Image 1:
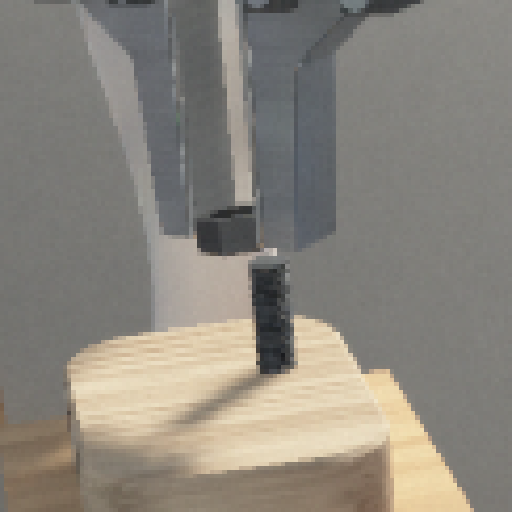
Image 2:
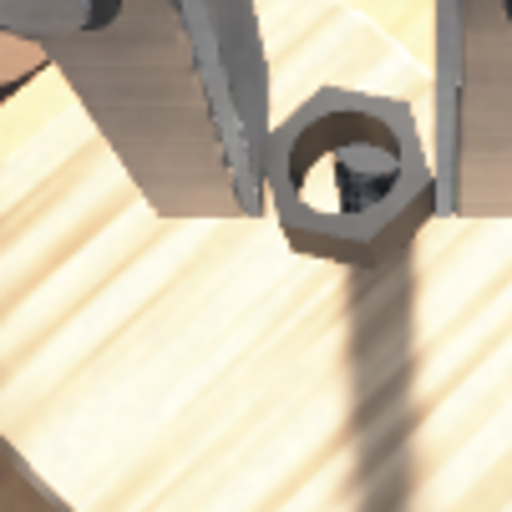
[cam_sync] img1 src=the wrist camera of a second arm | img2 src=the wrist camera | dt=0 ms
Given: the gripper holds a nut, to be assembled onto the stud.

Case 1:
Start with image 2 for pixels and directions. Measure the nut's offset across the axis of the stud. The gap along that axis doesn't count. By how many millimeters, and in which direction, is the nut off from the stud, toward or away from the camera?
5 mm toward the camera
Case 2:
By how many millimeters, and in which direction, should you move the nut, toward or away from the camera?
5 mm away from the camera
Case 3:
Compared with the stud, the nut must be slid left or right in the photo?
Right
